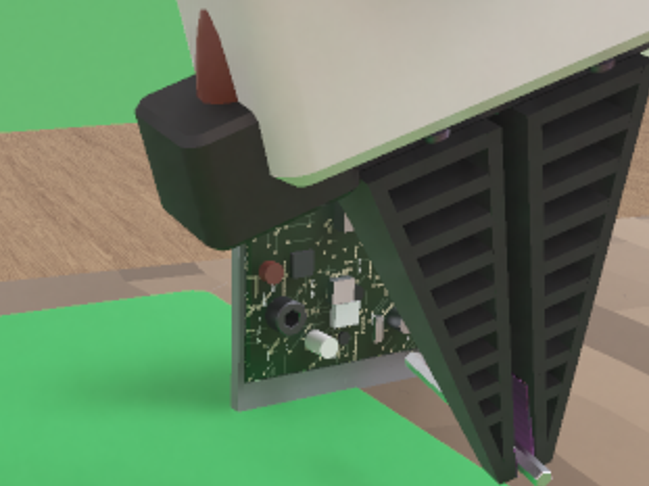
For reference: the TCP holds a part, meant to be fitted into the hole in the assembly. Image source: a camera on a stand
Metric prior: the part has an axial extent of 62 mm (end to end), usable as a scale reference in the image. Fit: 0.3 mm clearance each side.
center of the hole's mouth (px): (292, 319)
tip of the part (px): (411, 358)
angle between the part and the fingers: 90.0°
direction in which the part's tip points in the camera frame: [-0.31, -0.51, 0.80]
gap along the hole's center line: 44.4 mm
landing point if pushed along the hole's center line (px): (320, 315)
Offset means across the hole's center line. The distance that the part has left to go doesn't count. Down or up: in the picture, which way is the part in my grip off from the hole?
up
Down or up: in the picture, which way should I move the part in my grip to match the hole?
down
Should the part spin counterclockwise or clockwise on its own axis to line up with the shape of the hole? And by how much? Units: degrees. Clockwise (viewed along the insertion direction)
Can't tell exactly from this view: probably between 41.0° clockwise and 3.0° clockwise. I'd look again from closer, or from another side.
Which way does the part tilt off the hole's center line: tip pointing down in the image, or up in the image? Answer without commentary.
up
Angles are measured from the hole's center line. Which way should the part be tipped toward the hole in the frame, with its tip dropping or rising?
dropping
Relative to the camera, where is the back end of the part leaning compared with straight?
Toward the camera
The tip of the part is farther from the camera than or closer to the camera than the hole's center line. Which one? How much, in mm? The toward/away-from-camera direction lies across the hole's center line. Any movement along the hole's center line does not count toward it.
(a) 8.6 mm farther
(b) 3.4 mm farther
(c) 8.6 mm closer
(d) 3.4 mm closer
a
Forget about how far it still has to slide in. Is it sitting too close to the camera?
No
